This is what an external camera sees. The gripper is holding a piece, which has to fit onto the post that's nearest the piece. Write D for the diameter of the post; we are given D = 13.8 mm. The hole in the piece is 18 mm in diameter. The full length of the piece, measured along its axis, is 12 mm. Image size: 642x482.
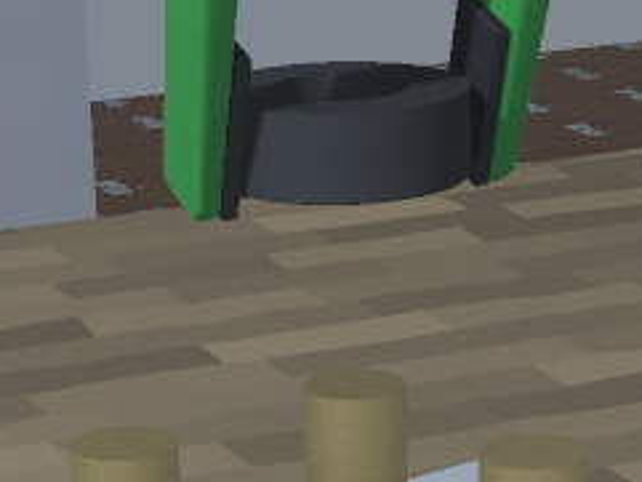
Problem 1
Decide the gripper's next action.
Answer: It's lined up and straight, so guide it straight on.

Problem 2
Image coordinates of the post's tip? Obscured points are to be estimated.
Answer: [354, 384]

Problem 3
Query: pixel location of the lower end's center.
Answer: [342, 174]

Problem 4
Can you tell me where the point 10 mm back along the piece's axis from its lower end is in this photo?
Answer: [340, 99]

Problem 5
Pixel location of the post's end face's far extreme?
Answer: [354, 368]

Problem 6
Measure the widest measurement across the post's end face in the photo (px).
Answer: 102 px

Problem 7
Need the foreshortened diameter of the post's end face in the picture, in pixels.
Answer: 31 px

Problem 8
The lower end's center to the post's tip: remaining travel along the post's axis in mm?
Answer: 28.8 mm

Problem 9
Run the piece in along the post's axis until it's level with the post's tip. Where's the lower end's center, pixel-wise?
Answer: [347, 384]

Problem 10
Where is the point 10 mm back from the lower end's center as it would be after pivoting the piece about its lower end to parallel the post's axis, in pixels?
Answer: [340, 99]
